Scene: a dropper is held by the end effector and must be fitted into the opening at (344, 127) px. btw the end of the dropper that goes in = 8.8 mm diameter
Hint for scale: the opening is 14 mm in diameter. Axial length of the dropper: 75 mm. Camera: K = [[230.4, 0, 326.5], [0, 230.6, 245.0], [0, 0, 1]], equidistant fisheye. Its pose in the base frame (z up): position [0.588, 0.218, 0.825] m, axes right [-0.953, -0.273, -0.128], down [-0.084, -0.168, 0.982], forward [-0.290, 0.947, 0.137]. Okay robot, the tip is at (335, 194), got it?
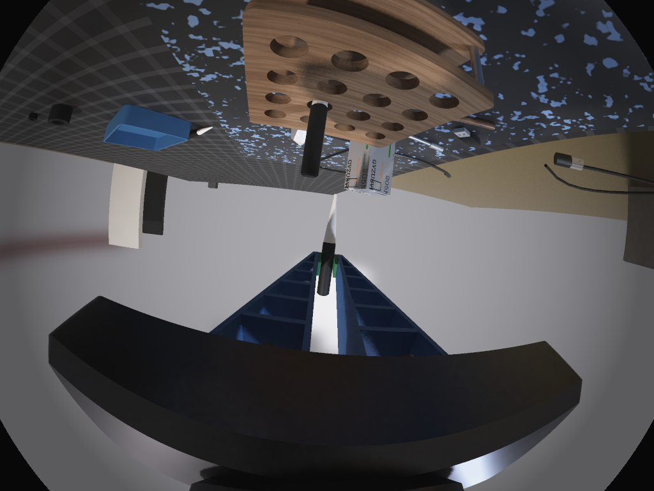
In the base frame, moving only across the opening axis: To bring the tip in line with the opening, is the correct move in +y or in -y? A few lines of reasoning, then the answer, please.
Move right ≈ 0.2 mm, along [-0.95, -0.30, 0.00]
Move away from the camera ≈ -16.9 mm, along [-0.30, 0.95, 0.00]
y: 0.2 × -0.3 + -16.9 × 0.95 = -16.1 mm
So: -y
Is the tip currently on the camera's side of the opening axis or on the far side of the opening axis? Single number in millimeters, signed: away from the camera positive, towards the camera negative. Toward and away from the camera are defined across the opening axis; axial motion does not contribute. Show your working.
Tip at (335, 194), opening at (344, 127)
Gap along the axis ≈ 43.9 mm
Pushed straight in, it lands at (343, 135)
Its miss has a component of 8.3 px away from the camera
Scale that way ≈ 0.49 px/mm
Offset = 8.3 / 0.49 = 16.9 mm
So: 16.9
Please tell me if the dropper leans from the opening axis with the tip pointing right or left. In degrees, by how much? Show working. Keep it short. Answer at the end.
Tip at (335, 194)
50 mm back along its center line: (326, 262)
If it were straight, that would be at (326, 263)
The difference has a component of 0.1 px right
At about 1.37 px/mm, that's 0.1 / 1.37 = 0.1 mm
Its tail end leans asin(0.1 / 50) = 0° that way
So: 0°
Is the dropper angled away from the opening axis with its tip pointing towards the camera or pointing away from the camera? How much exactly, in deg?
towards, 2°
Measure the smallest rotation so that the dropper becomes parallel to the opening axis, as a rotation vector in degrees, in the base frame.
[2, 1, 0]
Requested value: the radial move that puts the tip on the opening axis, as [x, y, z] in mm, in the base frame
[4.9, -16.2, 0.0]
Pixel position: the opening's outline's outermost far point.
(344, 131)
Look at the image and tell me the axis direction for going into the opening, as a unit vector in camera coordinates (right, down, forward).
[0.13, -0.98, -0.14]
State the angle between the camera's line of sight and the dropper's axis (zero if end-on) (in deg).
87°
